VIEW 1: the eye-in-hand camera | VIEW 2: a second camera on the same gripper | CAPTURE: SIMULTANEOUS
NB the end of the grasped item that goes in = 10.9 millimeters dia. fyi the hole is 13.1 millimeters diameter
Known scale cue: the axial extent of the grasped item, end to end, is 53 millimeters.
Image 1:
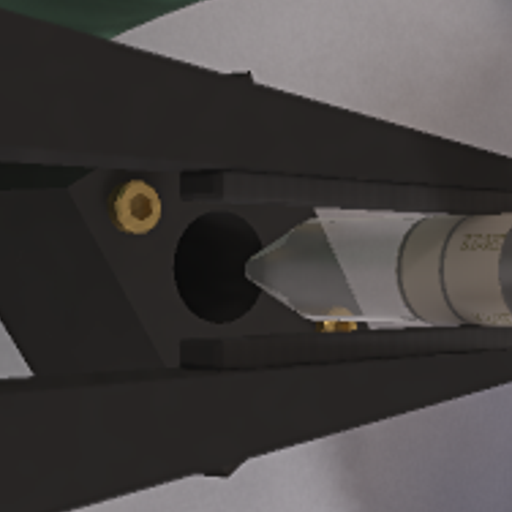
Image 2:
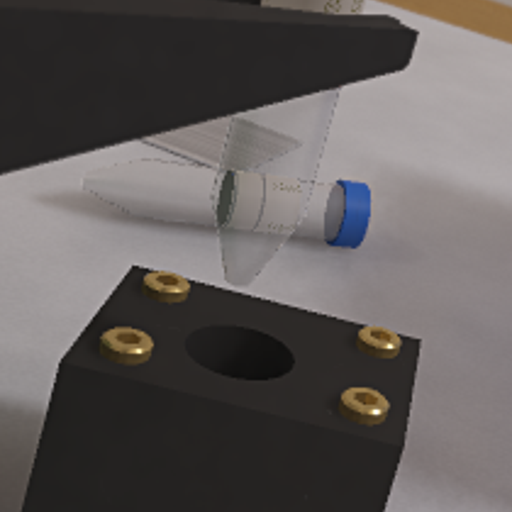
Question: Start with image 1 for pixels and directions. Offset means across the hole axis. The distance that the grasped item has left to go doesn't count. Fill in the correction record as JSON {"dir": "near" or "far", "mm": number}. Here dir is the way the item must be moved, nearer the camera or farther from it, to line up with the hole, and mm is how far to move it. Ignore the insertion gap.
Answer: {"dir": "far", "mm": 4.4}
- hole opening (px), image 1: [221, 267]
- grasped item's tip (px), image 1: [254, 269]
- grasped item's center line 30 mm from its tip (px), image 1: [466, 269]
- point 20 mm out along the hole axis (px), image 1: [350, 267]
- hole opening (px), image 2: [240, 351]
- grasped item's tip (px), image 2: [237, 281]
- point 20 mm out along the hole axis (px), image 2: [283, 198]
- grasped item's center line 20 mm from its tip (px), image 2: [281, 120]
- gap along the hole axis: 10.3 mm
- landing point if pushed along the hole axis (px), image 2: [215, 361]
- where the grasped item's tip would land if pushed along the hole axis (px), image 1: [189, 269]
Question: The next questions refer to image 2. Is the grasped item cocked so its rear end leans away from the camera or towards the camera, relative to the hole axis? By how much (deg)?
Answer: towards, 1°
